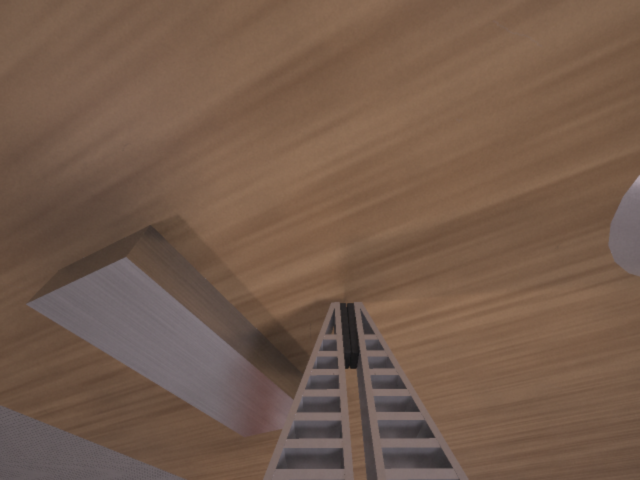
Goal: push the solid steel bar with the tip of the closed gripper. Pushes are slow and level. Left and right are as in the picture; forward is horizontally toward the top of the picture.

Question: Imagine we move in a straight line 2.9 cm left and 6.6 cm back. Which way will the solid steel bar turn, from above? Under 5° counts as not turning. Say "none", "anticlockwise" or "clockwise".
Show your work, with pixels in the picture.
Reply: The push goes from (345, 311) to (281, 396).
In the picture, it goes mostly down.
The center of mass is at (209, 357).
The push's line passes right of the center of mass.
Pushing down, right of the center of mass, turns it clockwise.
Answer: clockwise
